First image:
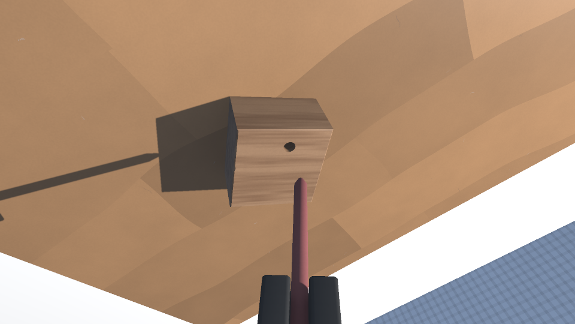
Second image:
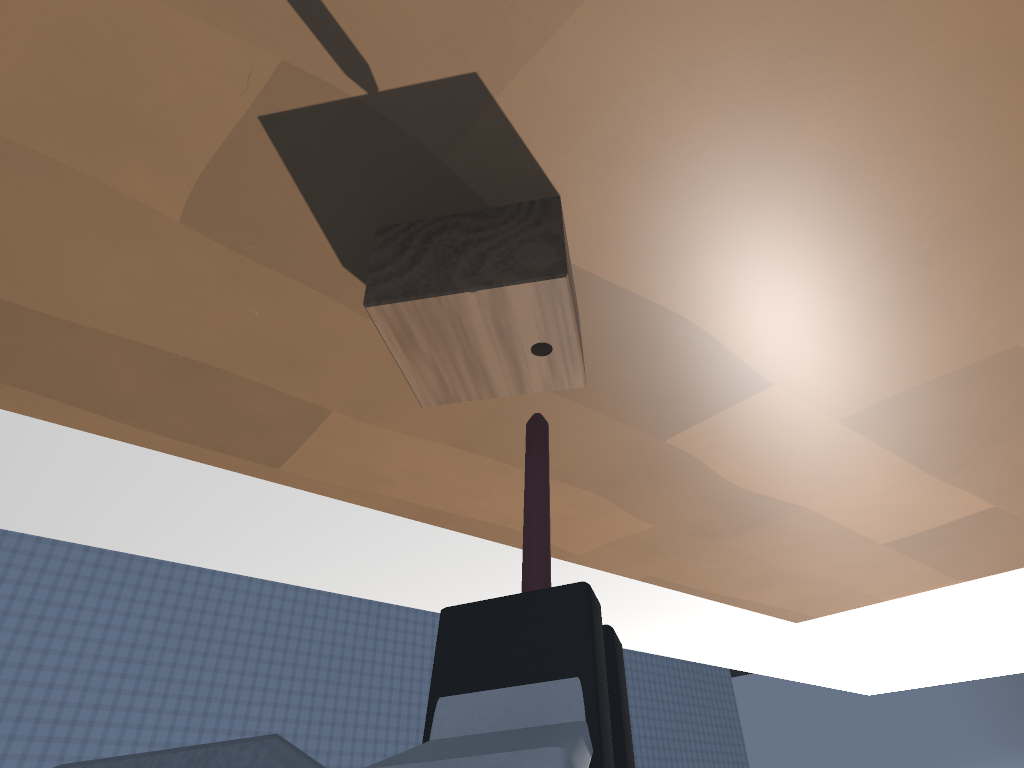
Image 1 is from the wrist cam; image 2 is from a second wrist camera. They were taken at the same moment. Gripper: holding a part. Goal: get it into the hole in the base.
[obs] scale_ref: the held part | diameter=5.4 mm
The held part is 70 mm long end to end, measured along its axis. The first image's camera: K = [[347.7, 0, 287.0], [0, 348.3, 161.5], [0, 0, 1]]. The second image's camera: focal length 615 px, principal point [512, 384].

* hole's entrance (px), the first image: [289, 147]
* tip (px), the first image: [300, 180]
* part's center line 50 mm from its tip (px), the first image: [299, 286]
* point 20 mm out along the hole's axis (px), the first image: [300, 176]
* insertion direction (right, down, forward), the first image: [-0.23, -0.64, 0.73]
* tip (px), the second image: [537, 416]
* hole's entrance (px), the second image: [541, 349]
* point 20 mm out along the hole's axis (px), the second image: [545, 414]
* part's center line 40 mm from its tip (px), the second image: [536, 557]
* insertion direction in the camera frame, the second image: [-0.02, -0.81, 0.58]
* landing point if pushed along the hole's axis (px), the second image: [534, 351]
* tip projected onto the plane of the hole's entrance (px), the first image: [289, 150]

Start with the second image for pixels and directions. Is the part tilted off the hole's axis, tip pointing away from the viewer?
yes

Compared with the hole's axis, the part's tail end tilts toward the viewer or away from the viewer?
toward

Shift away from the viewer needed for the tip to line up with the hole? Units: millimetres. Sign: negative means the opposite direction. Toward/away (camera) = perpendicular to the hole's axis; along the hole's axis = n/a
-0.6

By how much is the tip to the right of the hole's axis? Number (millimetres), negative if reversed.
-1.9

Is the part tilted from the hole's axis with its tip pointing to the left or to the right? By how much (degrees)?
right, 2°

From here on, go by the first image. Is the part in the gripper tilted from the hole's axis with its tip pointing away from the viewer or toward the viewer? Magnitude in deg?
away, 7°

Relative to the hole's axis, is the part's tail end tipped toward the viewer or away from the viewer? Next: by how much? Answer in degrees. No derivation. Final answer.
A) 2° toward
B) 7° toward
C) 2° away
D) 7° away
B
